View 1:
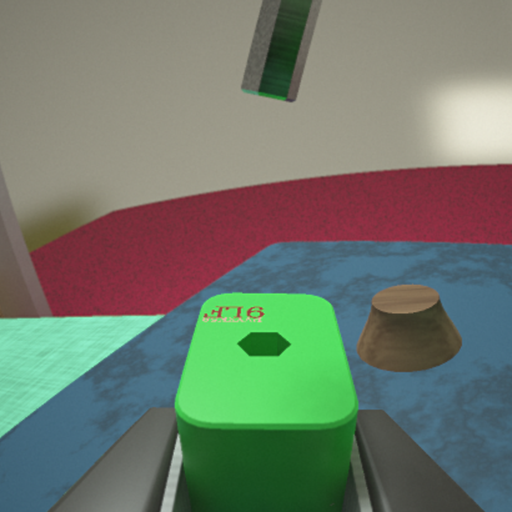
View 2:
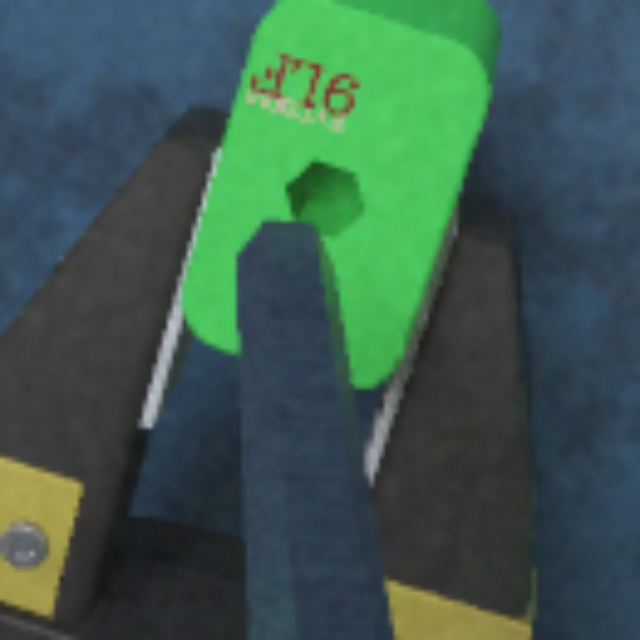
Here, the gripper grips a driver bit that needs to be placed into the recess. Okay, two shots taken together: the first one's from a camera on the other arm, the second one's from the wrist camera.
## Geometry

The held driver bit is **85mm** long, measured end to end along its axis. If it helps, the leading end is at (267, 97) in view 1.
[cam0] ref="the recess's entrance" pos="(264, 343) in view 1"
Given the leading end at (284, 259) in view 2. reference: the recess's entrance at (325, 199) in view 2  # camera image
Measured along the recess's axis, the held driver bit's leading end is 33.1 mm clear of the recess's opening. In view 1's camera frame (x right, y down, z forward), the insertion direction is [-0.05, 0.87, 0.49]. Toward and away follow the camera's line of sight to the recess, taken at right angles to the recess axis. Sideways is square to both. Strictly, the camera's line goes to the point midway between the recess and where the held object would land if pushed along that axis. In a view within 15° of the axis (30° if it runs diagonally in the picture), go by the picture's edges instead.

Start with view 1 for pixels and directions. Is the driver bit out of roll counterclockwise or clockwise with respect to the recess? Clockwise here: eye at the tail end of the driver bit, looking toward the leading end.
Counterclockwise
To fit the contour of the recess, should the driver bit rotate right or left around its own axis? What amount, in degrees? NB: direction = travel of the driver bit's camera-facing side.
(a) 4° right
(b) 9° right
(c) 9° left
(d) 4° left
c
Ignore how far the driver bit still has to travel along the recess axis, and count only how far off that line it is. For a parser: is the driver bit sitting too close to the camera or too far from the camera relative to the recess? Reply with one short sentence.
It is too far from the camera.
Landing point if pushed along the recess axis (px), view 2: (339, 144)
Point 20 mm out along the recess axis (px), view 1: (266, 203)
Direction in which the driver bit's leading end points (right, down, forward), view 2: [-0.14, -0.49, 0.86]
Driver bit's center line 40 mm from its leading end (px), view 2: (311, 535)
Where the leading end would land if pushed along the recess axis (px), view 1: (262, 325)
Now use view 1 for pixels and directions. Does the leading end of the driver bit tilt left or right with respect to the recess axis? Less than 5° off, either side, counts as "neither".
Left
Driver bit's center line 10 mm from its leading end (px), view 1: (286, 25)
